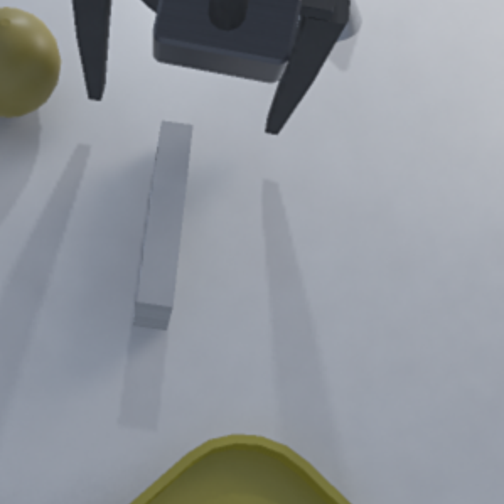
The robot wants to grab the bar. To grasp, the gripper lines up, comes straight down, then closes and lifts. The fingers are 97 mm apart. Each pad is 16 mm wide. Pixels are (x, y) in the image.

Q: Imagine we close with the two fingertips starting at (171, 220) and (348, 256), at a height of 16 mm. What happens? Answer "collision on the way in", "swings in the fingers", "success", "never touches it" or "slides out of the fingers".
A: collision on the way in
